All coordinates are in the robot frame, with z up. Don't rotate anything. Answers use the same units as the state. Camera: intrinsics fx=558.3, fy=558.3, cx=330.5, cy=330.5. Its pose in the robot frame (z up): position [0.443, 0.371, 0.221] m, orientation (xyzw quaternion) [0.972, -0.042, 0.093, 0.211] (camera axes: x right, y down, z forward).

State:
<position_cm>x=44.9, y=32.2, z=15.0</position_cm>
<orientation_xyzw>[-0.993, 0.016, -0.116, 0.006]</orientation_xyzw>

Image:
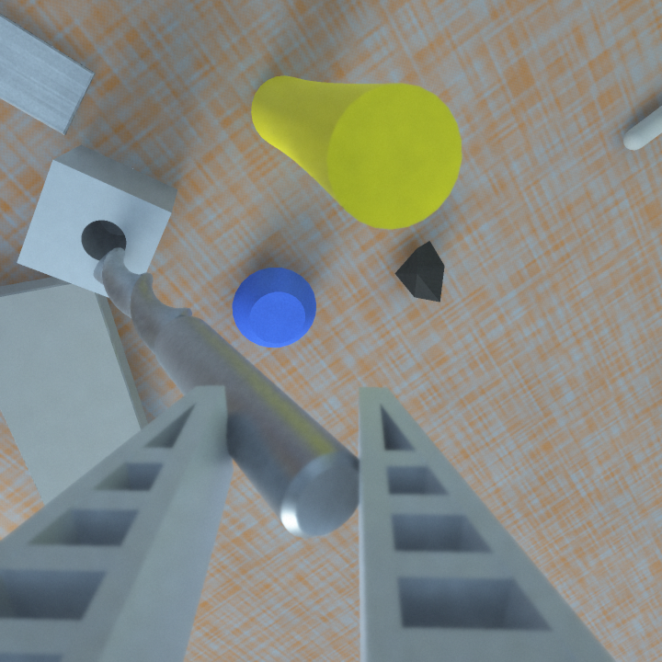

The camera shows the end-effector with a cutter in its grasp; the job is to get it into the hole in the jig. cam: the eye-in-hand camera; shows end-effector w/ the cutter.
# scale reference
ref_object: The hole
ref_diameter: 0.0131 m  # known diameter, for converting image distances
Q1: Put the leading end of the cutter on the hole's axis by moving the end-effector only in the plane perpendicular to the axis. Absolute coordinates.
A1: x=44.8, y=32.9, z=15.0
